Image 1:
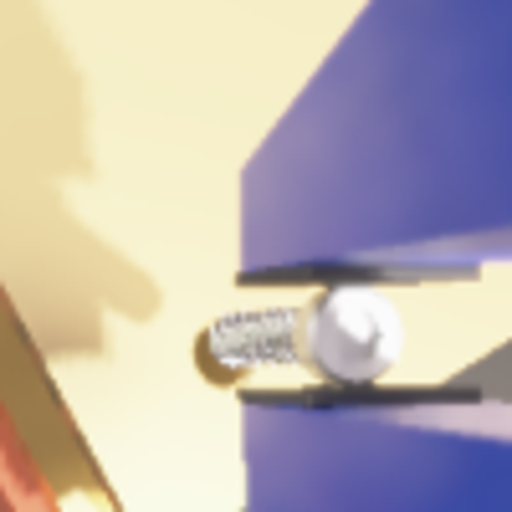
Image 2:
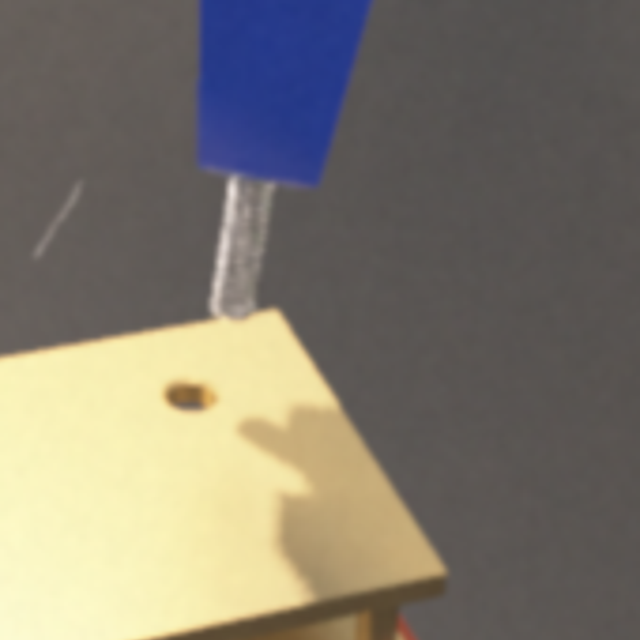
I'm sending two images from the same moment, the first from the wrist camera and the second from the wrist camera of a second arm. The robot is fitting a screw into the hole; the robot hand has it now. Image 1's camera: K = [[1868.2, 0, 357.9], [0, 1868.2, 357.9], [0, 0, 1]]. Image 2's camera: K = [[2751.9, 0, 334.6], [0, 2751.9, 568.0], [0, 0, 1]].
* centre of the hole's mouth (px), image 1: (225,354)
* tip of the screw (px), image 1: (234,337)
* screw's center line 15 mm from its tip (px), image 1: (292,336)
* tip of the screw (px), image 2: (231,312)
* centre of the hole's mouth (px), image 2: (191,394)
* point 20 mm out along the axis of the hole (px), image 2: (196,256)
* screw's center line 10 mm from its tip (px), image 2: (243,237)
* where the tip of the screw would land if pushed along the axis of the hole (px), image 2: (227,399)
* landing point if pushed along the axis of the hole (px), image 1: (181,353)

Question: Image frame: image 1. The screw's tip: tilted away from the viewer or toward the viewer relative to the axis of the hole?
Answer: away

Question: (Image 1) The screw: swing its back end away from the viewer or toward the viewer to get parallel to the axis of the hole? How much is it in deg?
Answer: 6 degrees away

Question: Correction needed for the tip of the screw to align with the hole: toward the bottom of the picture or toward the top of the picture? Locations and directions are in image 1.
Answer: down

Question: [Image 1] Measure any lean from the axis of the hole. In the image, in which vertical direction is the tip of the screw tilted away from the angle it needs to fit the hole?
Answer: Up

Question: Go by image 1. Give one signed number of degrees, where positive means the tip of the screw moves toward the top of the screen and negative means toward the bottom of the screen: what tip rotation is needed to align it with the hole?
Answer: -5

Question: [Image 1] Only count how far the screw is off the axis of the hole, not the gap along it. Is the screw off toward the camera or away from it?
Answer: toward

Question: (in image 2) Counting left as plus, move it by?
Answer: 4.5 mm

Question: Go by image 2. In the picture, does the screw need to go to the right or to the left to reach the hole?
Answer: It needs to go to the left.
